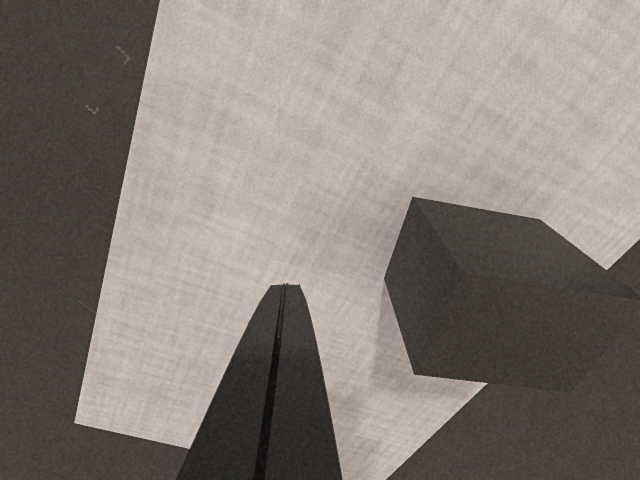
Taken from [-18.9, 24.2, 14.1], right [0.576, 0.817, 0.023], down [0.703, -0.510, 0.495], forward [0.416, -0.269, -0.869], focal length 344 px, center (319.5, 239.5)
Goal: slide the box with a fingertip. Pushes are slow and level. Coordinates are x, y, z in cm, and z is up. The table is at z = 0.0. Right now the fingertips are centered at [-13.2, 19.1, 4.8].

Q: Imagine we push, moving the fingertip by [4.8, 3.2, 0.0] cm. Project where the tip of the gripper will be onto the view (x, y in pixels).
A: [430, 338]

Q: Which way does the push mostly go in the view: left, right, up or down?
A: right

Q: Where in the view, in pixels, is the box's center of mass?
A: [485, 287]

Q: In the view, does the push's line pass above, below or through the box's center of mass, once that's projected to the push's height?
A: Below it

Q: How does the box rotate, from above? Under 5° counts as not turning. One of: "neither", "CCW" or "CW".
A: CCW
